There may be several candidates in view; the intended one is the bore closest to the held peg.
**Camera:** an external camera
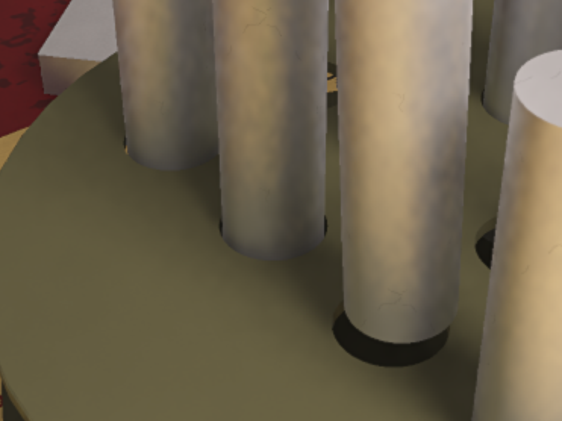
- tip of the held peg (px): [401, 301]
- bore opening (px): [390, 324]
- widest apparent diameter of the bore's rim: 118 px
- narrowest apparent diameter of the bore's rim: 82 px
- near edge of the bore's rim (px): [387, 367]
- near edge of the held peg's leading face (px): [398, 342]
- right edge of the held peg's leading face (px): [458, 304]
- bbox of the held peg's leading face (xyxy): [343, 263, 458, 342]
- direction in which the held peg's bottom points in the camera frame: [0.03, 0.77, 0.64]
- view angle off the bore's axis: 46.0 degrees
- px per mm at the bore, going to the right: 5.3
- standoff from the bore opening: 9 mm
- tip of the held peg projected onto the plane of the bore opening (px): [398, 336]
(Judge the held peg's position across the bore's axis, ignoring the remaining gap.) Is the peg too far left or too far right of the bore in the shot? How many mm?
Right, 2 mm
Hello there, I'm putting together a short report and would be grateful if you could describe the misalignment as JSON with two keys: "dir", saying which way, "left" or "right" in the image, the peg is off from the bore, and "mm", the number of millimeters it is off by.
{"dir": "right", "mm": 2}
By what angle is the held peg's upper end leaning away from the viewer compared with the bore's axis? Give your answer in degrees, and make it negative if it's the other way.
-1.1
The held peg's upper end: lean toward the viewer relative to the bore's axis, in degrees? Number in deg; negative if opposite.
1.1
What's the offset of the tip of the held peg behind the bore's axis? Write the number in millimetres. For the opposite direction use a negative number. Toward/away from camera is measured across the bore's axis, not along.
-3
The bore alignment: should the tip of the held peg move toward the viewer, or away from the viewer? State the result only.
away
